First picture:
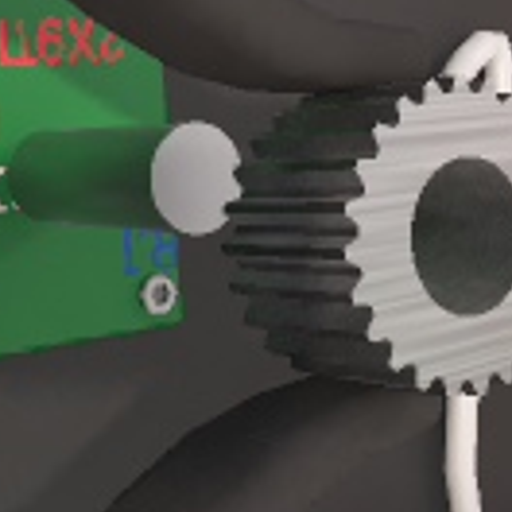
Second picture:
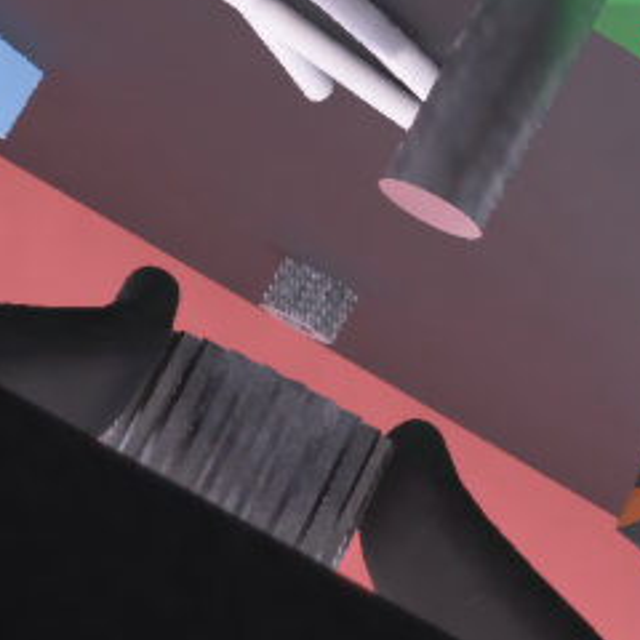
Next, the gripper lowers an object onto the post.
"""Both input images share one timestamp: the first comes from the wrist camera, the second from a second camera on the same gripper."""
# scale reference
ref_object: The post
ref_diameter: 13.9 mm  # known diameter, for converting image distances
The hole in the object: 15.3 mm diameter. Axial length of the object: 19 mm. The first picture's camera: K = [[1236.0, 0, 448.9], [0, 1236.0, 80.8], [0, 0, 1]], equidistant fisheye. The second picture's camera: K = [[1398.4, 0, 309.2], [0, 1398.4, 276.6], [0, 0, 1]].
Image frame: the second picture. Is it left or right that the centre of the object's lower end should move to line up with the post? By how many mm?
Right, 5.6 mm
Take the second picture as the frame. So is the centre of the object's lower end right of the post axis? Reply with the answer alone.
No
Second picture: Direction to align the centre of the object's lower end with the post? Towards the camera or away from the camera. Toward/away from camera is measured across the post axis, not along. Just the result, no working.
Away
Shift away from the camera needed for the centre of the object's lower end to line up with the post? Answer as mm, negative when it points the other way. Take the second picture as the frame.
1.9
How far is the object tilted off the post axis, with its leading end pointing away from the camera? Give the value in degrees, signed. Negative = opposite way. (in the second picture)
2
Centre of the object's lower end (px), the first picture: (342, 234)
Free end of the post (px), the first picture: (197, 178)
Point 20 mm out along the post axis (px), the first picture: (299, 179)
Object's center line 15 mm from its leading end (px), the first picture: (439, 236)
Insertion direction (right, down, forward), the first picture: [-0.72, 0.05, 0.69]
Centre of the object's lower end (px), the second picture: (277, 389)
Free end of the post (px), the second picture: (429, 209)
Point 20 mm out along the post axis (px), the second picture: (351, 352)
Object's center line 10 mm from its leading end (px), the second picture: (237, 466)
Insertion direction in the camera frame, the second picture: [0.48, -0.86, 0.16]
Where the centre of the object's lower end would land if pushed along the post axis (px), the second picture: (390, 183)
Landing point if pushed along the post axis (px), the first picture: (193, 225)
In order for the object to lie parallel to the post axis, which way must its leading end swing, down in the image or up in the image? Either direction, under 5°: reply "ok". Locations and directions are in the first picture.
ok
